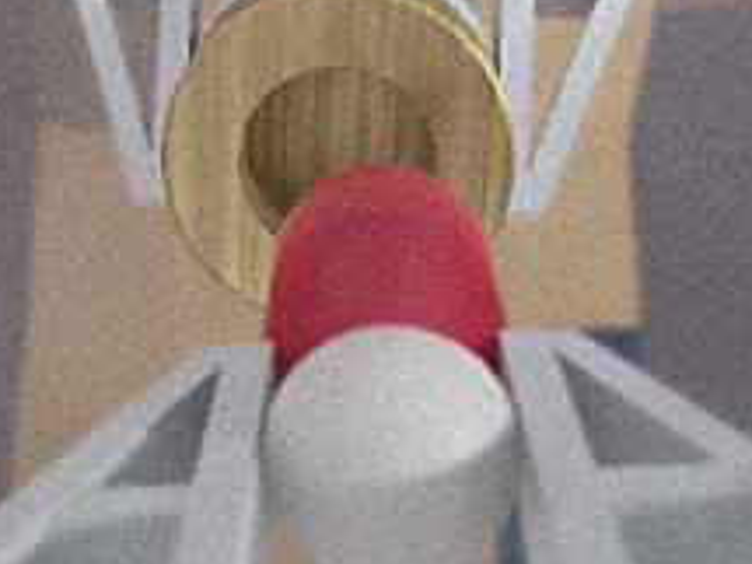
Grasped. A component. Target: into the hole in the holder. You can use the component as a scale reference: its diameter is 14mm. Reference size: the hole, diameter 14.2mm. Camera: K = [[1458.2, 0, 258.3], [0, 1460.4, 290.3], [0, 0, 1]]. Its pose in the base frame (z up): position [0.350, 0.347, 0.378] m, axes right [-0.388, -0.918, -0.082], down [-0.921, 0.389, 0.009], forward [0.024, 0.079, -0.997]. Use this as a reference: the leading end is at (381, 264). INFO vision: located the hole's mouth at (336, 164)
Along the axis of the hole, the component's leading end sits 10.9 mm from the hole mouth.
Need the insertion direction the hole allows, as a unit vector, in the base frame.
[0.33, -0.13, -0.93]
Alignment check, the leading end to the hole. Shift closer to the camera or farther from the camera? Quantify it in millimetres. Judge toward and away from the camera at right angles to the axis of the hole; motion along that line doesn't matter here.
3 mm closer
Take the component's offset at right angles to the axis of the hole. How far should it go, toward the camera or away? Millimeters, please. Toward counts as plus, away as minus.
+3 mm
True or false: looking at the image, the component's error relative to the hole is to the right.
True
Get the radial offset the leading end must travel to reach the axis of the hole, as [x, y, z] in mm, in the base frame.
[4.2, 1.5, 1.3]
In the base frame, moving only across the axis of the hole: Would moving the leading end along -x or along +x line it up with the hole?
+x
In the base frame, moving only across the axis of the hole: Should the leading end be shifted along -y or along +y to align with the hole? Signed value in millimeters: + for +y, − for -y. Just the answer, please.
+2
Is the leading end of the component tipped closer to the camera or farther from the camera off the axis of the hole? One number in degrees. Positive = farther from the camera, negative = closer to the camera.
-0.4
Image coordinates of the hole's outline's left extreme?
(237, 162)
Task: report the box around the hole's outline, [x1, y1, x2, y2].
[238, 66, 436, 257]
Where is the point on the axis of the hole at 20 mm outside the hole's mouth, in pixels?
(329, 262)
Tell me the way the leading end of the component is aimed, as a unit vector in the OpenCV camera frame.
[0.06, -0.37, 0.93]
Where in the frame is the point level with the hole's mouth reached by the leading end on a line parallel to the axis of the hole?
(379, 211)
